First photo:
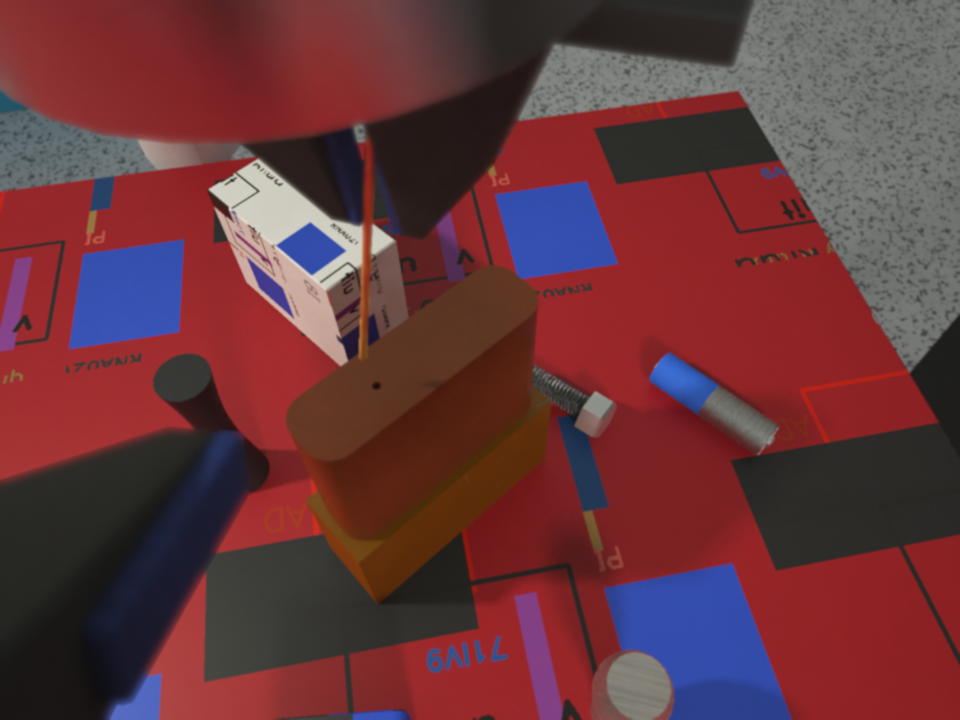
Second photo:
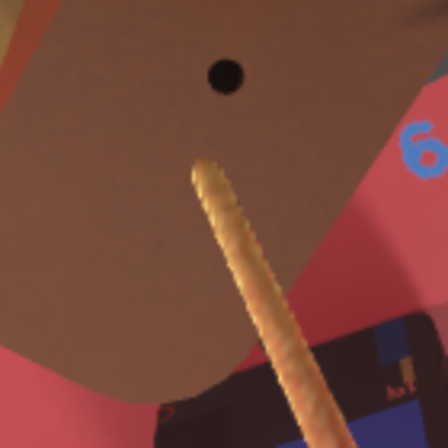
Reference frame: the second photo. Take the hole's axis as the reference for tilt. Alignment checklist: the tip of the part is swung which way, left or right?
left
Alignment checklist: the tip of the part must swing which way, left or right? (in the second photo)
right
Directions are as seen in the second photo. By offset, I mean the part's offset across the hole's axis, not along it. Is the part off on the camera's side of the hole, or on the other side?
the other side
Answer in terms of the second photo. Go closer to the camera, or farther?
Closer.
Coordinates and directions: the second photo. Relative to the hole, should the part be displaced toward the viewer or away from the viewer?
Toward the viewer
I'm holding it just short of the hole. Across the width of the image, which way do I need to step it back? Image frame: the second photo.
To the right.
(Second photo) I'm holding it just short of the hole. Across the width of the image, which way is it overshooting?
To the left.
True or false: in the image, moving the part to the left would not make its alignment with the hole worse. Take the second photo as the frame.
False
